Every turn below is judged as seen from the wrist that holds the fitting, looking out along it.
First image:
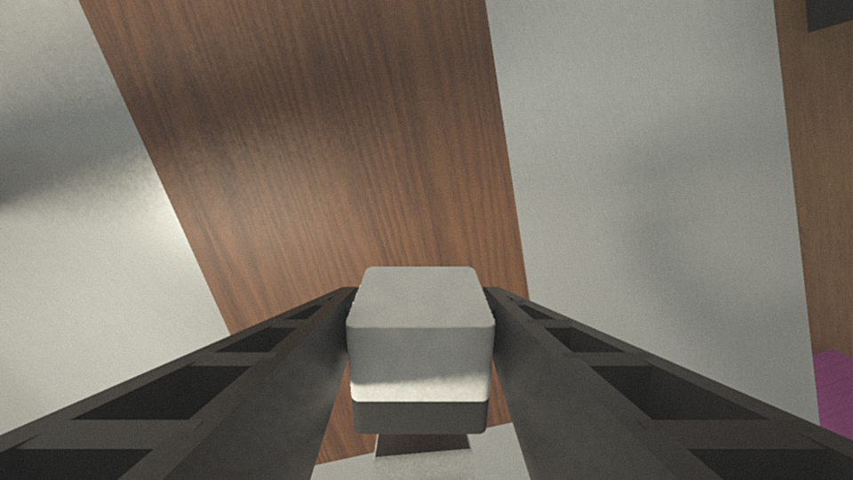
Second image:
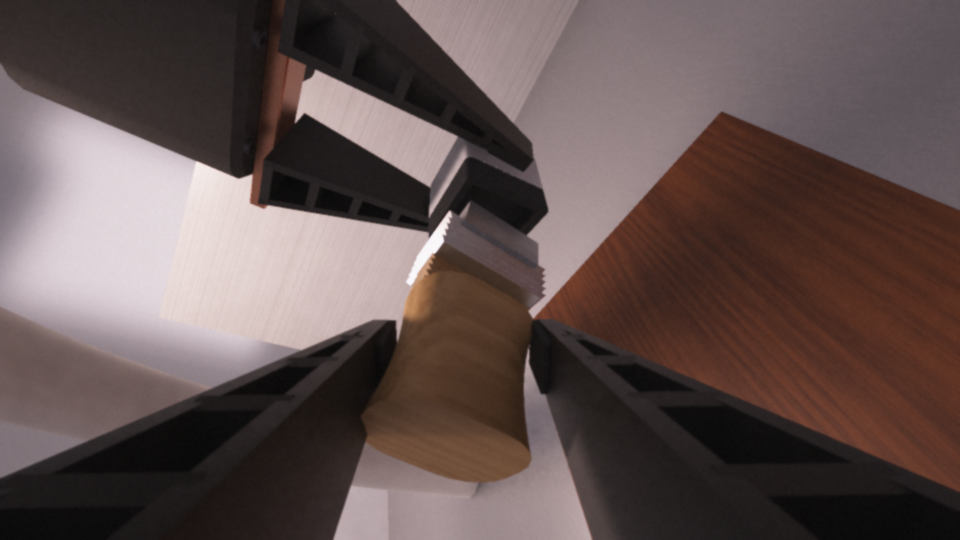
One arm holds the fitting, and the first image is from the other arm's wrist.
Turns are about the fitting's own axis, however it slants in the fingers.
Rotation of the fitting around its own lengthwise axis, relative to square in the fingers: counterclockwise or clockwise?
Clockwise
